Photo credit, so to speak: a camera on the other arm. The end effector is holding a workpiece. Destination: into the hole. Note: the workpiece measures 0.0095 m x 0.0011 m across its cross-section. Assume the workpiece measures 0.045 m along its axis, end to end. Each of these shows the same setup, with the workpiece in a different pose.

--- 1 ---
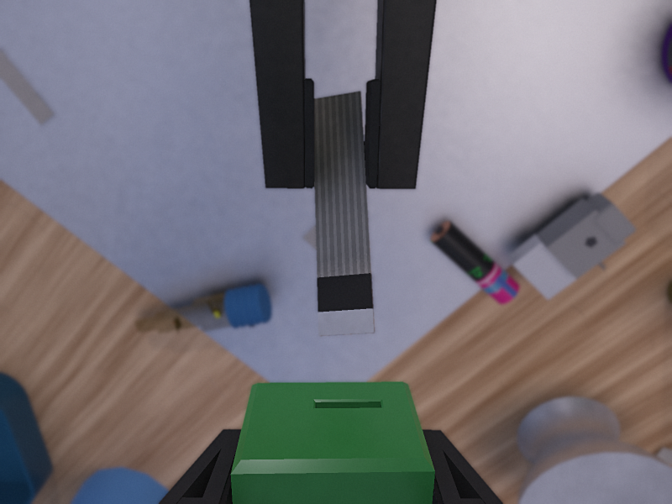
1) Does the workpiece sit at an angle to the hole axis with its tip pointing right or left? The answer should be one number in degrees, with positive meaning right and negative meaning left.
4
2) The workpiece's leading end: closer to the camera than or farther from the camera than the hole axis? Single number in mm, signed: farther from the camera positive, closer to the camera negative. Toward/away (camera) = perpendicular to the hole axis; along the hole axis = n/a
9
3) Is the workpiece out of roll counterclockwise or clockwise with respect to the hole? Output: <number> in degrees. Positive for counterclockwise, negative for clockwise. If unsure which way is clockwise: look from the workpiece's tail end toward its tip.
-15
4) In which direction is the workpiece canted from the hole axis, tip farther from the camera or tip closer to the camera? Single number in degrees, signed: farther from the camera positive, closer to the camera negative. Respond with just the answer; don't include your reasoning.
-31
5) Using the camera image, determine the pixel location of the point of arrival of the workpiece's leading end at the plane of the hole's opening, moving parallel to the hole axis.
[345, 373]

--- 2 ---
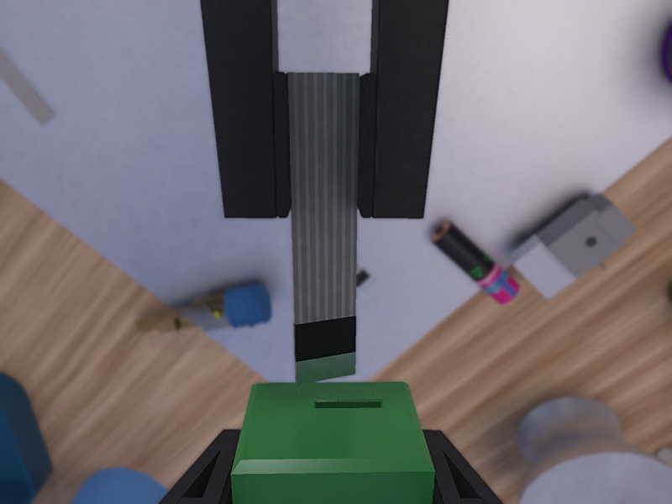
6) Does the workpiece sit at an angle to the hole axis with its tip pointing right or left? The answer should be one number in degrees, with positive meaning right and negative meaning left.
1
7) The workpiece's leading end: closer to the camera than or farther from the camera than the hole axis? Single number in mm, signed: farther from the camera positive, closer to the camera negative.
1
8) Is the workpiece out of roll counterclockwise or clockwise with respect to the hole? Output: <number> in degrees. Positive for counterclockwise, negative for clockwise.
17
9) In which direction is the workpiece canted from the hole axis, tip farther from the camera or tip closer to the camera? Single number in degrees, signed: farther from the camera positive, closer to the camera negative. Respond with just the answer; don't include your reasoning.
1
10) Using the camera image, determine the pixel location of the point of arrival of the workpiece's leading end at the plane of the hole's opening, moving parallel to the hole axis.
[325, 399]

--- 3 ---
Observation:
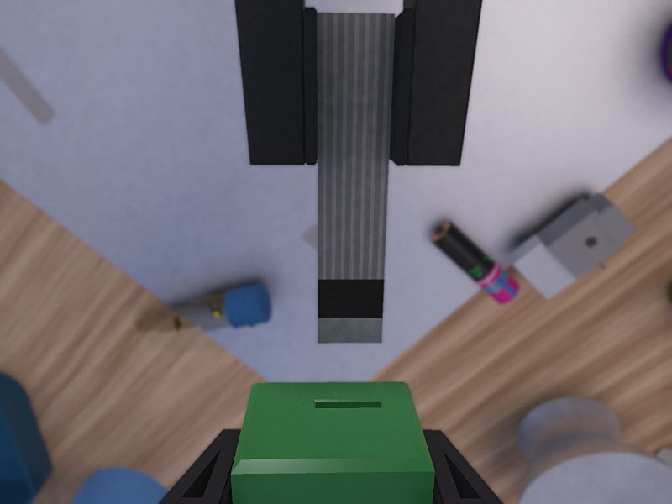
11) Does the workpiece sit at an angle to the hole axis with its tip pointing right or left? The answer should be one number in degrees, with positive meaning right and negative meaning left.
0
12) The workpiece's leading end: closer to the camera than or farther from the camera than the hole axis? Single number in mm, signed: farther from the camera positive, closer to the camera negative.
0
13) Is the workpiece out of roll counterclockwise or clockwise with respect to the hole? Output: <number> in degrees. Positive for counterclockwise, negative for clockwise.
0
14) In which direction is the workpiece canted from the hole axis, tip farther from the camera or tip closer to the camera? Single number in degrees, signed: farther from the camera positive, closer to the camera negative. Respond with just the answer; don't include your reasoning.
0
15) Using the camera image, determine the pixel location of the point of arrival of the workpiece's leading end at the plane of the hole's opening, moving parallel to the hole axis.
[348, 403]

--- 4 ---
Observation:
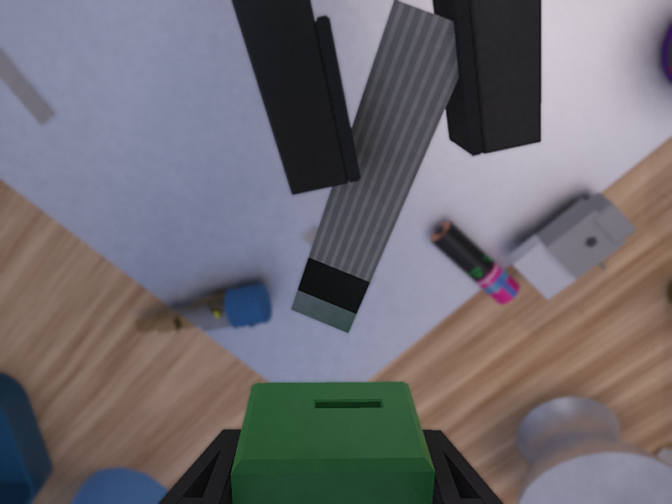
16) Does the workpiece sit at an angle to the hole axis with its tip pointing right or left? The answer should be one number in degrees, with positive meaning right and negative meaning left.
-16
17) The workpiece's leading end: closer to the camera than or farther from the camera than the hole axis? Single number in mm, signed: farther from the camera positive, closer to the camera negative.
3
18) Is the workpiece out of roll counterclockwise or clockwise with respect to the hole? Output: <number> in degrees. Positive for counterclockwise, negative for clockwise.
-14
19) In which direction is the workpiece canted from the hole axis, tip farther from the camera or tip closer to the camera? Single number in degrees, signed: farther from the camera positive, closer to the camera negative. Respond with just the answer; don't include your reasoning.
16
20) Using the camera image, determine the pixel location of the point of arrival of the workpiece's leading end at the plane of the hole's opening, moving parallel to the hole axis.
[320, 392]

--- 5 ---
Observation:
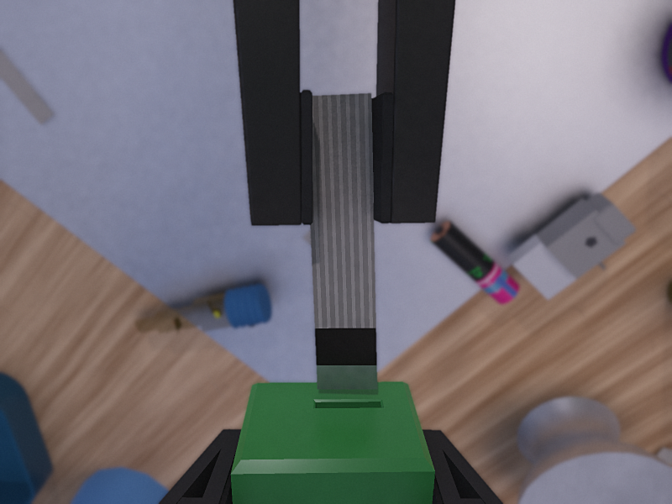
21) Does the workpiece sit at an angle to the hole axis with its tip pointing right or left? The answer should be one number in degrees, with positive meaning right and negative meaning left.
3
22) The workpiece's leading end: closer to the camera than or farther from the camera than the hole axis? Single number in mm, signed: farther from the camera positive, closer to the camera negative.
2
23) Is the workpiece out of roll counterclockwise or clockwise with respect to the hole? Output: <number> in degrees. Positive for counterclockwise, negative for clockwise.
-6
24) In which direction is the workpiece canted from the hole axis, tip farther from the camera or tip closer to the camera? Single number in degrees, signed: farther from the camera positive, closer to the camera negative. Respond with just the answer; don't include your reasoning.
-7
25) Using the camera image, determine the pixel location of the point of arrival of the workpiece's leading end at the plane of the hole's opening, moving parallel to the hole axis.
[347, 395]

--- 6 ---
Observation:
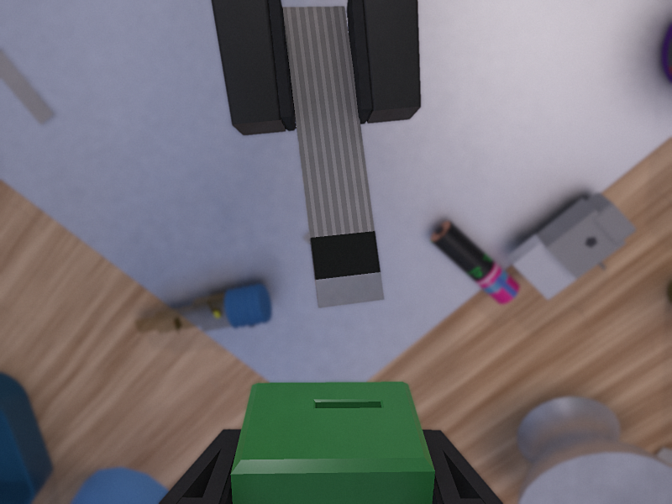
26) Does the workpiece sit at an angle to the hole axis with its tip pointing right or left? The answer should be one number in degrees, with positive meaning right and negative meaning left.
9
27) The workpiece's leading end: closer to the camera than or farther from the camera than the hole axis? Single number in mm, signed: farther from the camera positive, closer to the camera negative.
-1
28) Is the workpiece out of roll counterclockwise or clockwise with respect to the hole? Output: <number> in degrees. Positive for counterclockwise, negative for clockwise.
10
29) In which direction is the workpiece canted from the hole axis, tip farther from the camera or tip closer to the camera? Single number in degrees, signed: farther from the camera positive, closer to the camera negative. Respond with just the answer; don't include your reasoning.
-22
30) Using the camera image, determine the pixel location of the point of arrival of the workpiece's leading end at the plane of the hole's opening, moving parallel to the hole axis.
[349, 409]

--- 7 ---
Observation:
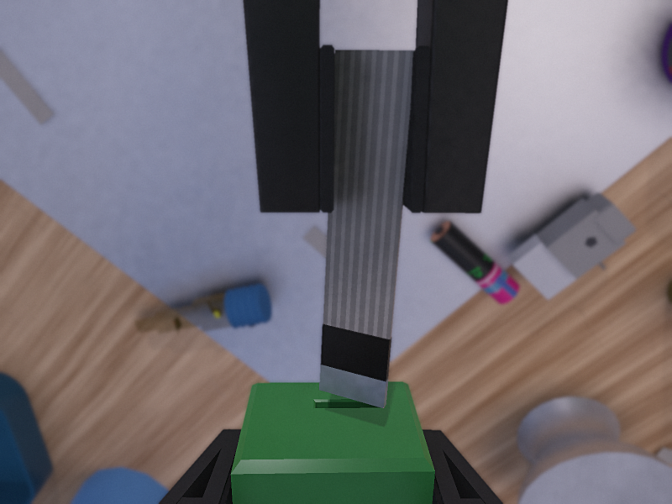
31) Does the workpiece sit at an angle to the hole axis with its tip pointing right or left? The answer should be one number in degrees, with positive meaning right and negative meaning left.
-2
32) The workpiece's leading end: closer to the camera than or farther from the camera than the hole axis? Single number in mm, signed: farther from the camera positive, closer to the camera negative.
-7
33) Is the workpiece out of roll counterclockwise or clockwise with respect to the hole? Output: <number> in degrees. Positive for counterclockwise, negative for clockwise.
-25
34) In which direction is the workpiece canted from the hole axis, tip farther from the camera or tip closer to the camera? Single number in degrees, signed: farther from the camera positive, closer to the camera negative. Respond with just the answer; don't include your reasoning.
-1
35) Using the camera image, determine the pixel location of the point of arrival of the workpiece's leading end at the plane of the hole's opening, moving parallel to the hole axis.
[351, 433]

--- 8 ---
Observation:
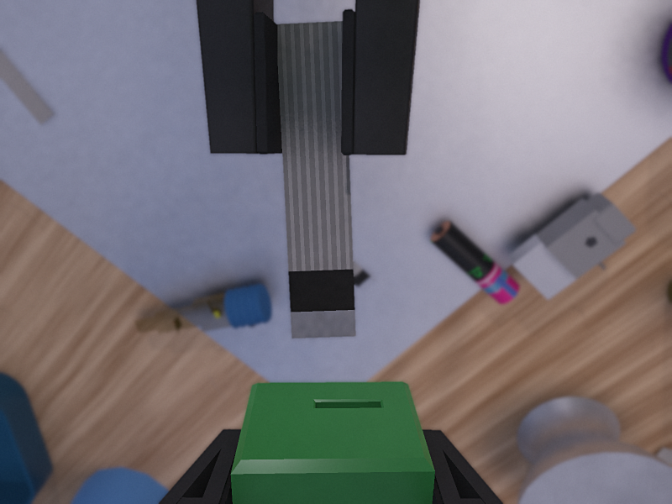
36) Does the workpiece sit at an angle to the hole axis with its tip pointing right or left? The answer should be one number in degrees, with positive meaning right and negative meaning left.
3
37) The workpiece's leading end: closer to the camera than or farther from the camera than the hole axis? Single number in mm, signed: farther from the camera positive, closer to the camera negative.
0
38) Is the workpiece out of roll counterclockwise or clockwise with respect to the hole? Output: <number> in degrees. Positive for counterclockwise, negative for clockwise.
-2
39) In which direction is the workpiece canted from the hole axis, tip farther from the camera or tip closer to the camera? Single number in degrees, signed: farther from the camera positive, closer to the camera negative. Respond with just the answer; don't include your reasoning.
-11
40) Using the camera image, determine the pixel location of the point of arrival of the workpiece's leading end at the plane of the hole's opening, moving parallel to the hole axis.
[323, 403]
